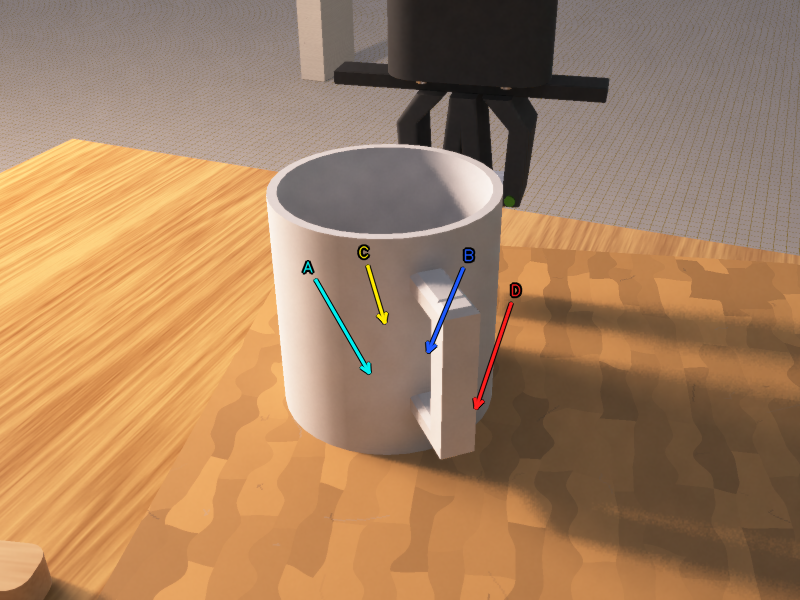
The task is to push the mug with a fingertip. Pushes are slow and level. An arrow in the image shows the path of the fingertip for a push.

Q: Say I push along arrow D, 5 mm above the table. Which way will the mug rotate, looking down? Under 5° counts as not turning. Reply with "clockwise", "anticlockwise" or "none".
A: clockwise
